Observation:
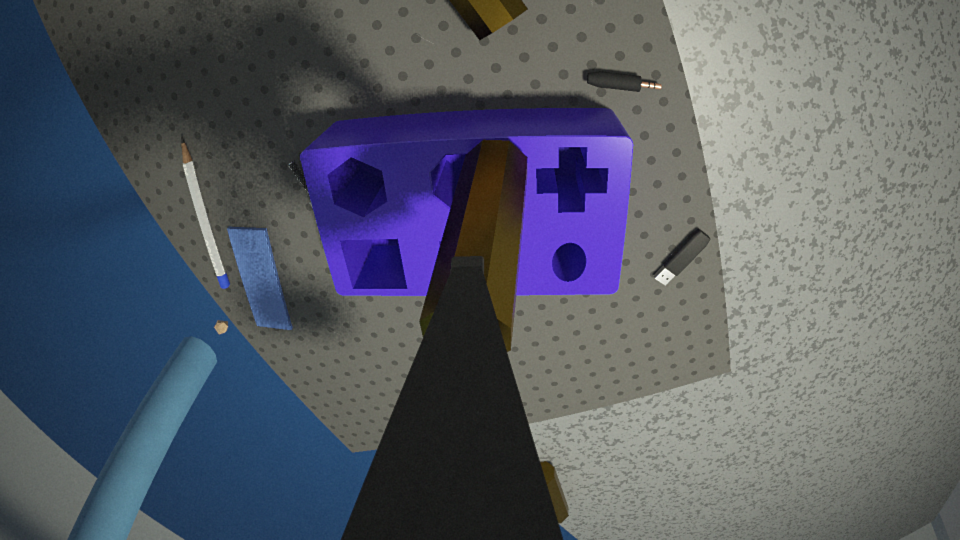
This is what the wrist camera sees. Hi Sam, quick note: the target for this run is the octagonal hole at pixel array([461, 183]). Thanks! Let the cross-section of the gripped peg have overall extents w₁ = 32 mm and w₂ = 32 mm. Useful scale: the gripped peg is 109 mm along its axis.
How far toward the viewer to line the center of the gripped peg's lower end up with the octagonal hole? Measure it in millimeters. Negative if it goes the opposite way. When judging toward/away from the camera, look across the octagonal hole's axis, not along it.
-16.1
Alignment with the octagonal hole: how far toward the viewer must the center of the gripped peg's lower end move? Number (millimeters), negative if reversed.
-16.1
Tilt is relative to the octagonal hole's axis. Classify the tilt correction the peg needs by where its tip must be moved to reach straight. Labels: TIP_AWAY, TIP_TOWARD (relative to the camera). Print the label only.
TIP_AWAY
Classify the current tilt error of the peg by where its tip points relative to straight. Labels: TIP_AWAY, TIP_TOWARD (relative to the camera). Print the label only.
TIP_TOWARD
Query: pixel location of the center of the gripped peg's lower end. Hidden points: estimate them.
(496, 166)
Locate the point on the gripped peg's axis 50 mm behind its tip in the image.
(485, 228)
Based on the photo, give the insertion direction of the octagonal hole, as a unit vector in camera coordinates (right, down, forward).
[0.08, -0.57, 0.81]
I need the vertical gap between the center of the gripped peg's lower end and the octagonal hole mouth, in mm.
5.8 mm
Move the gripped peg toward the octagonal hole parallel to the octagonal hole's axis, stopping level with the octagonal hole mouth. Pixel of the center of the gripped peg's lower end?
(497, 162)
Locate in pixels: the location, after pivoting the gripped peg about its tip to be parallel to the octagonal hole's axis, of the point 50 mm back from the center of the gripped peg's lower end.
(491, 211)
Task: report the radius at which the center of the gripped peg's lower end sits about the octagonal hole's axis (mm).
23.2 mm
